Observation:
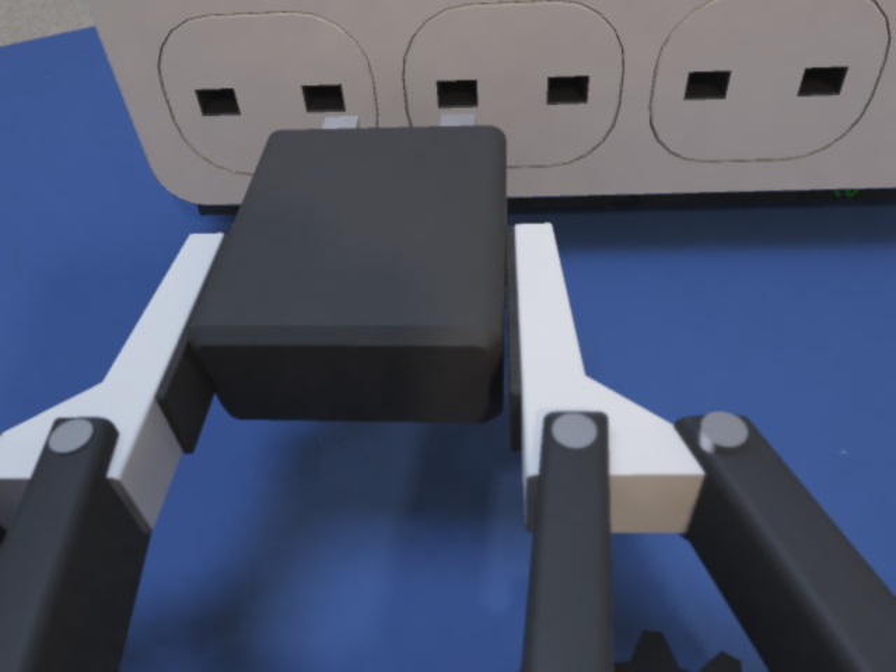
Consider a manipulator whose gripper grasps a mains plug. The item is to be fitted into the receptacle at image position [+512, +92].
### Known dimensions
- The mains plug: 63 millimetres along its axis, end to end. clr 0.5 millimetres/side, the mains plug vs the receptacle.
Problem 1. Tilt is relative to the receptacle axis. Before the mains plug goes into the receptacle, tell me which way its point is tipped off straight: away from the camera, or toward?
Toward
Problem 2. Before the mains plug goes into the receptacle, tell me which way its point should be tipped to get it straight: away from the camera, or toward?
Away
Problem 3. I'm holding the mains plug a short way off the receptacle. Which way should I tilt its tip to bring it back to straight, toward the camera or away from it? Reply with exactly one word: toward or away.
away
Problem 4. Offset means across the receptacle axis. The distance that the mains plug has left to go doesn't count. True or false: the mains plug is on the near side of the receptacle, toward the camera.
False
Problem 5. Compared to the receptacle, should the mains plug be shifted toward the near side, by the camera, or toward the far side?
Toward the near side, 2 mm.
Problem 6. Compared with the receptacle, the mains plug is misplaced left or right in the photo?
Left
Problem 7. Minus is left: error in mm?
-21 mm
